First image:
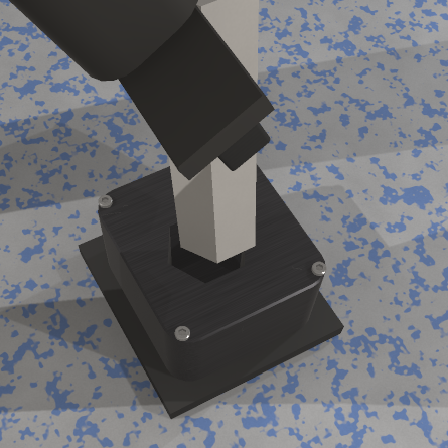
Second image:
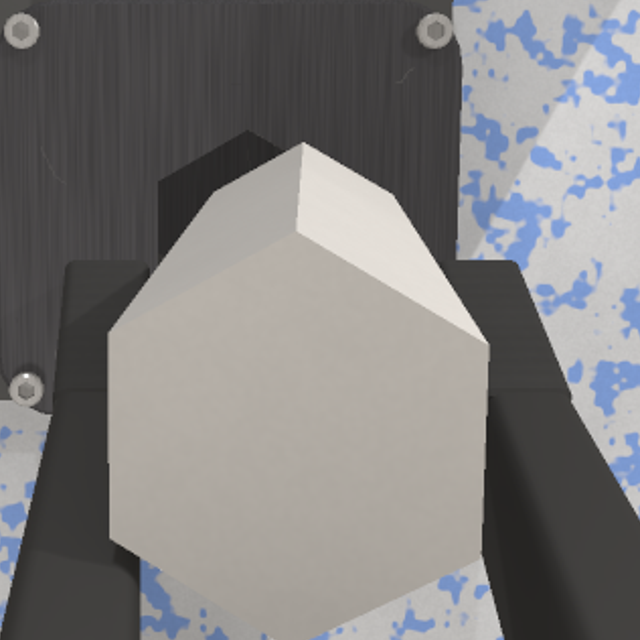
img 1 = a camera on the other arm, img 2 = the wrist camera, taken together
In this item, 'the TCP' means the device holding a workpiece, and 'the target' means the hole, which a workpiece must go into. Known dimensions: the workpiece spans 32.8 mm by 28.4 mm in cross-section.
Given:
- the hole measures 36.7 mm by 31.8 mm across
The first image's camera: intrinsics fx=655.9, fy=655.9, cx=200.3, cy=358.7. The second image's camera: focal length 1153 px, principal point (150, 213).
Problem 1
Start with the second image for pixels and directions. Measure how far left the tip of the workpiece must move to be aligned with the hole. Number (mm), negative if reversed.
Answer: 7.1
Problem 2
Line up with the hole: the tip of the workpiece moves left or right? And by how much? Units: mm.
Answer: Left, 7.1 mm
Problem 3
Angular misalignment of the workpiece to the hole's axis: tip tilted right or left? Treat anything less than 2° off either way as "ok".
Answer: Right
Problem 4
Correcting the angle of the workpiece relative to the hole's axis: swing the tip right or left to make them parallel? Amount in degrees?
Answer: Left, 8°
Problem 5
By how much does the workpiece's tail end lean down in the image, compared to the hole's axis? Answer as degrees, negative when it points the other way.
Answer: 1
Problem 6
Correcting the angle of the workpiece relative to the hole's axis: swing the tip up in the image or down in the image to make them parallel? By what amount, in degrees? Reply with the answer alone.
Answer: Down, 1°
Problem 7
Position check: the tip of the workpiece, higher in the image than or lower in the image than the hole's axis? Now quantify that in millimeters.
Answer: Higher, 0.8 mm
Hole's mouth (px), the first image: (206, 245)
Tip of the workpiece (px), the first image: (218, 229)
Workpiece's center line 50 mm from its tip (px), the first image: (212, 125)
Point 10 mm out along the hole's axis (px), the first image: (207, 231)
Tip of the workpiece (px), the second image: (301, 244)
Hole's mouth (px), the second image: (247, 232)
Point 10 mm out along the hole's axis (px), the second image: (252, 240)
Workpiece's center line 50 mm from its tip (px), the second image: (298, 309)
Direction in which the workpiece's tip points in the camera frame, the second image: [0.14, -0.13, 0.98]
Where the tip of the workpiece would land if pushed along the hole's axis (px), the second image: (287, 228)
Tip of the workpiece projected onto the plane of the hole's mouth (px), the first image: (216, 257)
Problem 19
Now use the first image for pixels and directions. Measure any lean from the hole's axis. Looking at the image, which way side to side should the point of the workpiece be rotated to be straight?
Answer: Left
